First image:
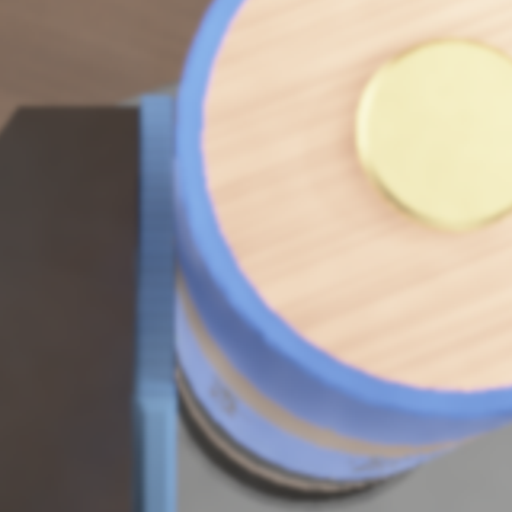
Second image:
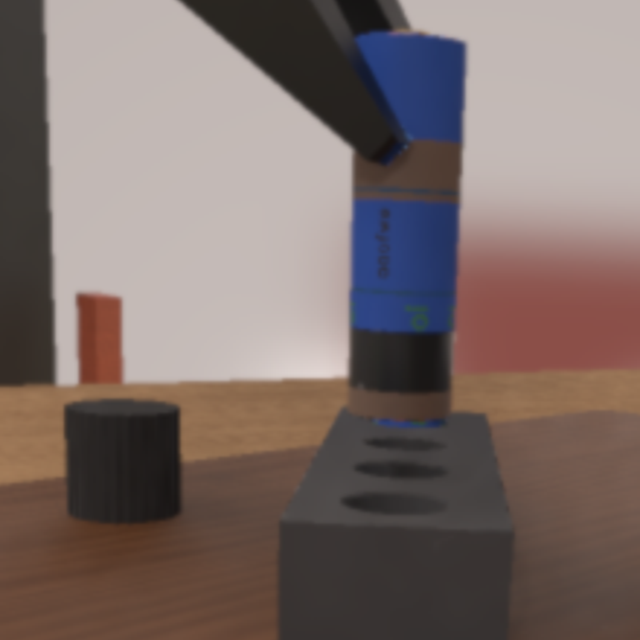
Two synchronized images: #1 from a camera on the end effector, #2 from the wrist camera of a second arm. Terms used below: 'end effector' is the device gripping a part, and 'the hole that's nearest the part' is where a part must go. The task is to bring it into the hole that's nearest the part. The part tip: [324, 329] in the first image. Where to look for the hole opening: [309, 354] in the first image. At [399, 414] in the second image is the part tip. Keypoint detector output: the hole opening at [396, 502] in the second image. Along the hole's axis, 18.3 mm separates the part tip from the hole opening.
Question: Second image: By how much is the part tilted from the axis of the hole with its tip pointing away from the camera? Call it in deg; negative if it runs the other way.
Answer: 0
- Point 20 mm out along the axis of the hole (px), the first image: [325, 325]
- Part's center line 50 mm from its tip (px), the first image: [399, 217]
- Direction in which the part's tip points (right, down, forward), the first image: [0.00, 0.26, 0.97]
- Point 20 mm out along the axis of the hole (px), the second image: [400, 405]
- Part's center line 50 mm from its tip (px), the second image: [407, 152]
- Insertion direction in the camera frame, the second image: [-0.05, 0.96, 0.27]
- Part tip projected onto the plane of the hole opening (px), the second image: [395, 502]
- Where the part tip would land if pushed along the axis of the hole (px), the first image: [309, 356]
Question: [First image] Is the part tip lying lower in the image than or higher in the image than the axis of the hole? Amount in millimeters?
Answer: Lower, 0.1 mm
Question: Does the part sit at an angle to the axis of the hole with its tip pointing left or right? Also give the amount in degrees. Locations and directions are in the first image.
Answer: 0°
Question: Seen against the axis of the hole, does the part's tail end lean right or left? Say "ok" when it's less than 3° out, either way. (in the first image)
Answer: ok
